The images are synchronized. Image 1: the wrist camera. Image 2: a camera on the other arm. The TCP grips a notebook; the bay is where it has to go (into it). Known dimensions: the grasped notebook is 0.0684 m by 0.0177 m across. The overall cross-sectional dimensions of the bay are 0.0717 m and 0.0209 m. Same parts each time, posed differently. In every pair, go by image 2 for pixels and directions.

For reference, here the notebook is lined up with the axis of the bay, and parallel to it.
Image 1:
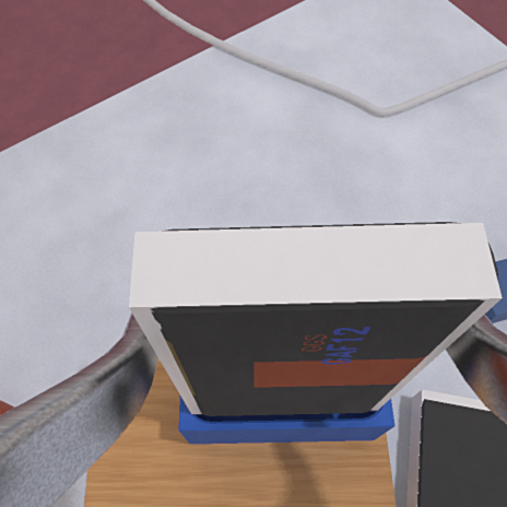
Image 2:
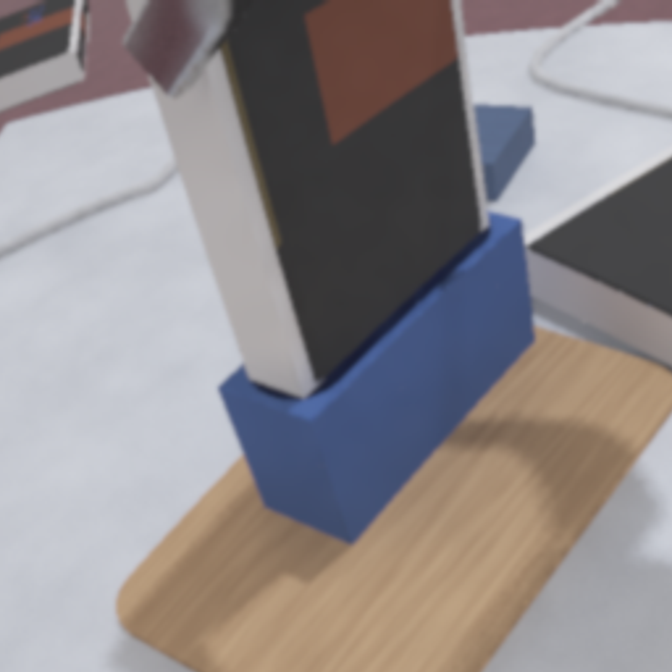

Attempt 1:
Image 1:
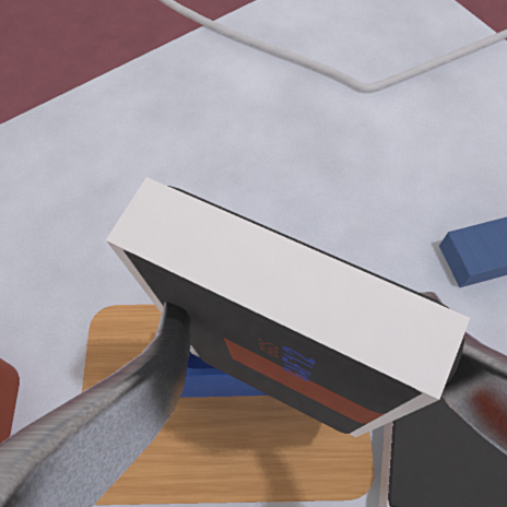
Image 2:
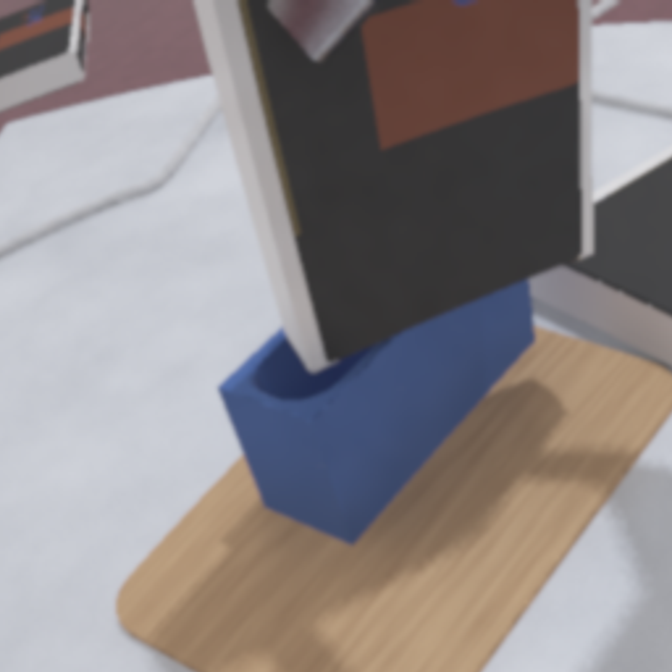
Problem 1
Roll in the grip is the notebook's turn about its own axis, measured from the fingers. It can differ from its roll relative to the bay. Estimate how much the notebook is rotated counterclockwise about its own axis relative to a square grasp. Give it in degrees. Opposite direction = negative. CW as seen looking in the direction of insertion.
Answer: -28.4

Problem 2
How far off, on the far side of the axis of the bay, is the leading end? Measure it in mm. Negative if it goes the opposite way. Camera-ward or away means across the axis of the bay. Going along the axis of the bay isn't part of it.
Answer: -5.7

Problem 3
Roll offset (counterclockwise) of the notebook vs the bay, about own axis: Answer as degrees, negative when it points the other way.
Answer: -28.5

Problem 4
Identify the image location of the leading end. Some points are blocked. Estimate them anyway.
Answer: (442, 287)

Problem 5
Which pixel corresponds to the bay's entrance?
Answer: (376, 293)

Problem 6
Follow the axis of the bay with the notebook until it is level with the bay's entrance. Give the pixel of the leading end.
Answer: (443, 294)

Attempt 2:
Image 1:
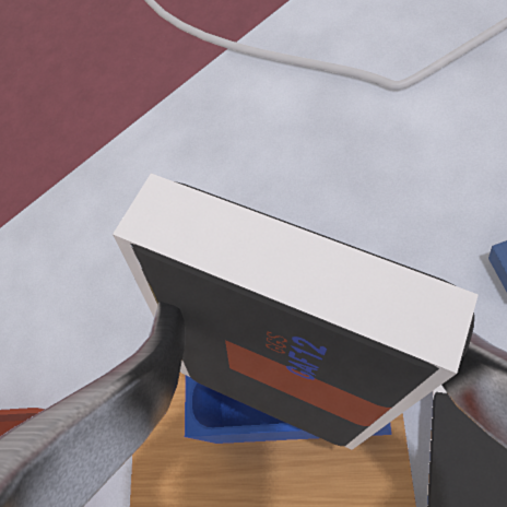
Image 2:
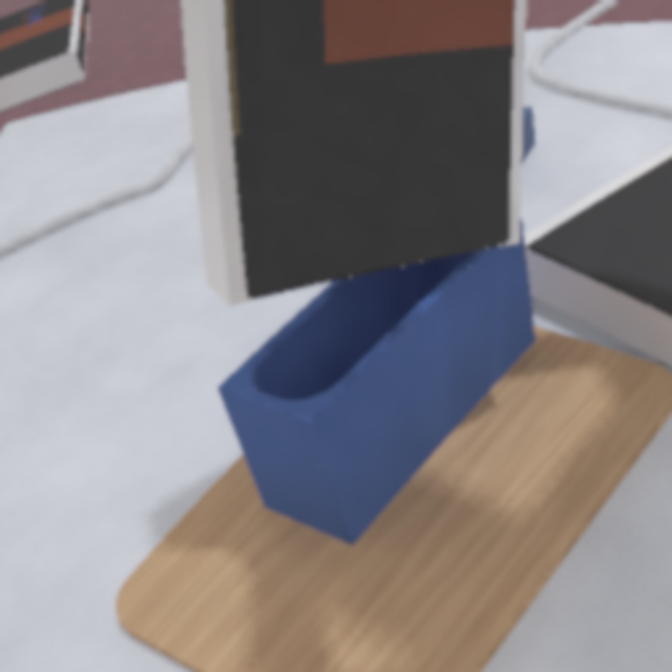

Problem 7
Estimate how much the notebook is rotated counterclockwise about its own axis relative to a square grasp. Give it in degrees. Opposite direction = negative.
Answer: -25.1

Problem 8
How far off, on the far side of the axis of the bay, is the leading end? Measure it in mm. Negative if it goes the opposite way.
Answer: 0.4

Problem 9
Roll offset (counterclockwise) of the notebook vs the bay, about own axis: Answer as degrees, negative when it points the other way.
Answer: -25.1

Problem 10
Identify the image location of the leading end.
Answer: (369, 259)

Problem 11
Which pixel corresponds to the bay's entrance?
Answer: (376, 293)

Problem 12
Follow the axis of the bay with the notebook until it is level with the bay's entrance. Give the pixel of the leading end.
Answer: (376, 292)

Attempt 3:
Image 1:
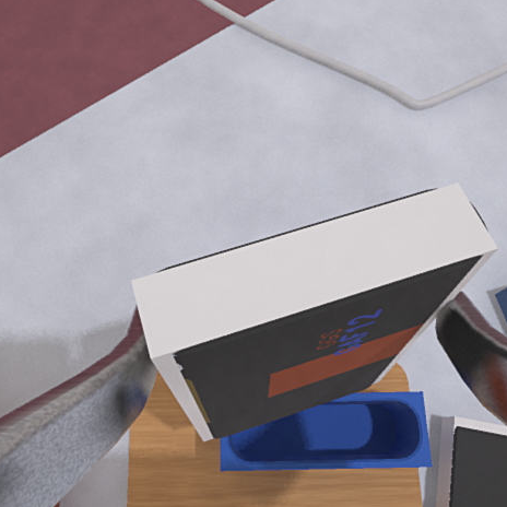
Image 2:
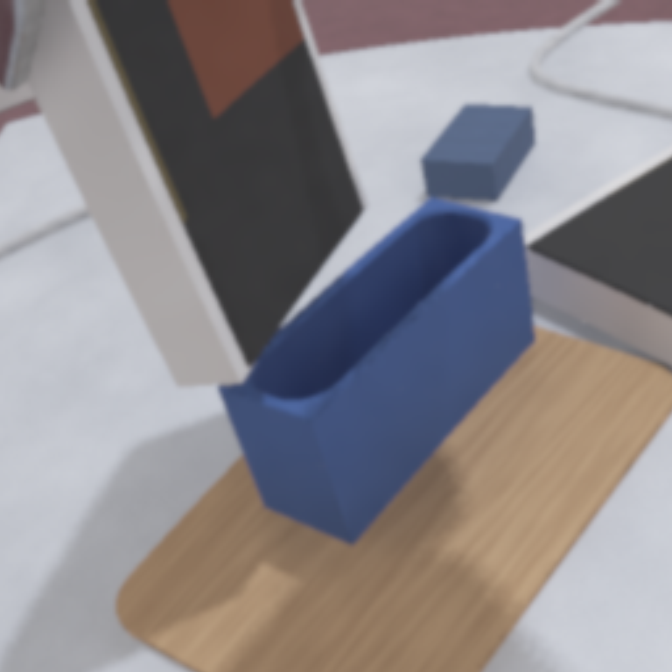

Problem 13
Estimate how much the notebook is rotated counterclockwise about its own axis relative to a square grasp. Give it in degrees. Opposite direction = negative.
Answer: 17.0

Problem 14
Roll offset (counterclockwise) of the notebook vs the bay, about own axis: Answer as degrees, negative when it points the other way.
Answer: 17.0

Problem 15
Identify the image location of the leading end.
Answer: (280, 286)

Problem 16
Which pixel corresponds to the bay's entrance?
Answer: (376, 293)

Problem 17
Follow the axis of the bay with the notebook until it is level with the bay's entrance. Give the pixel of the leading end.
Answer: (289, 314)
